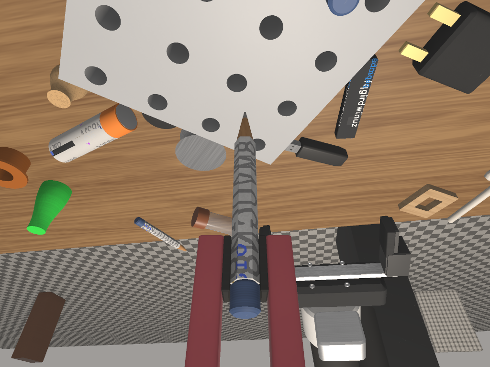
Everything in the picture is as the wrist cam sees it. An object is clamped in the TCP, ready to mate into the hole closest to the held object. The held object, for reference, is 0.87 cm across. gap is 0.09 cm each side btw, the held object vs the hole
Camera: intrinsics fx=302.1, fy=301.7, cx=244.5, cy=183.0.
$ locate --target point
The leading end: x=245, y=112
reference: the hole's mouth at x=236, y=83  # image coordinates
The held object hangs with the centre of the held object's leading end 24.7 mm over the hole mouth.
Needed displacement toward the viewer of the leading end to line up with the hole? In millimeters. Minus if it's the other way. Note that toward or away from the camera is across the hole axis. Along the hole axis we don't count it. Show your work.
Leading end at x=245, y=112, hole at x=236, y=83
Gap along the axis ≈ 24.7 mm
Pushed straight in, it lands at x=245, y=82
Its miss has a component of 0.8 px toward the viewer
Scale that way ≈ 1.73 px/mm
Offset = 0.8 / 1.73 = 0.5 mm
=> -0.5

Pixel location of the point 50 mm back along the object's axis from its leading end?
x=245, y=200

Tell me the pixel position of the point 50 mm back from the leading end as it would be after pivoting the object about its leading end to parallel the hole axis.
x=245, y=200
